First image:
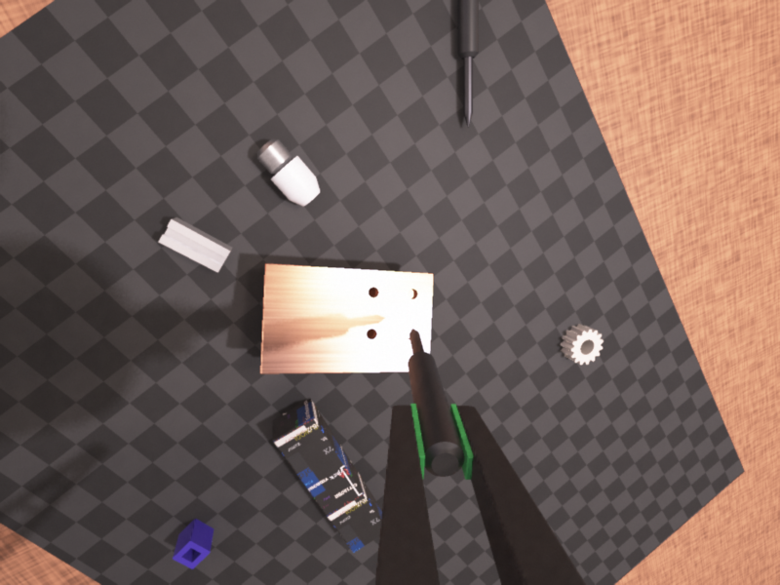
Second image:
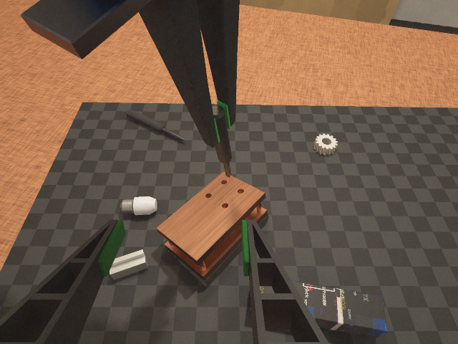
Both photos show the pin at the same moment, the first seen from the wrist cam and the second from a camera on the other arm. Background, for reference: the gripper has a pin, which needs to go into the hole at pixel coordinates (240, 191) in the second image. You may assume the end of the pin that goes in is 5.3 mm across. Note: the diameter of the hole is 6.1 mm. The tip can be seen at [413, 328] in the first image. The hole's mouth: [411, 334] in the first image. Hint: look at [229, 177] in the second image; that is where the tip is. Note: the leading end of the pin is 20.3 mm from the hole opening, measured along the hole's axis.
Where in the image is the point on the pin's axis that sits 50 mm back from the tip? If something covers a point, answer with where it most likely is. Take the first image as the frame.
[424, 377]
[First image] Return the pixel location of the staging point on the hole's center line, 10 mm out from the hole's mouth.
[417, 336]
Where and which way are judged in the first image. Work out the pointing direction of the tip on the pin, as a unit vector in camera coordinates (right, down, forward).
[-0.02, -0.29, 0.96]
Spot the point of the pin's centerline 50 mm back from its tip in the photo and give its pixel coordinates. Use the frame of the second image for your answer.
[223, 149]
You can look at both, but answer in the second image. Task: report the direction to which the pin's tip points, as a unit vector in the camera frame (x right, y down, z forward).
[0.09, 0.45, 0.89]
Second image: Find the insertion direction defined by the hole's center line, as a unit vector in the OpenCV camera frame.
[0.15, 0.73, 0.66]
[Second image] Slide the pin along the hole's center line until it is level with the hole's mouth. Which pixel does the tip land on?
[232, 193]
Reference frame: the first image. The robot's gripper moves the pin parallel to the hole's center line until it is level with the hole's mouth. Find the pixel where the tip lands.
[400, 325]
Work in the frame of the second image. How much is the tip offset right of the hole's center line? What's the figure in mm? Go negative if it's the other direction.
-8.2
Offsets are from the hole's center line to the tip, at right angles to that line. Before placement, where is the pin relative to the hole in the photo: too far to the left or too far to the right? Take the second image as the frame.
It's too far to the left.
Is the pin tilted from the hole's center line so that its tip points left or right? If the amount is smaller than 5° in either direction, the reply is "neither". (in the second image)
neither
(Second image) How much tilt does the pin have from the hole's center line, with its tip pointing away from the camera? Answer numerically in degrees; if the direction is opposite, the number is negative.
21
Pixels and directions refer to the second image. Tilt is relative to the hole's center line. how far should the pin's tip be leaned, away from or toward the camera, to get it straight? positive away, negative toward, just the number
-21°
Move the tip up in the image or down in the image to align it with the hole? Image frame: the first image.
Down
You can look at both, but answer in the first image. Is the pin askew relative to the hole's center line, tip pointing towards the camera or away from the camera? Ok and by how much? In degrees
Away, 9°
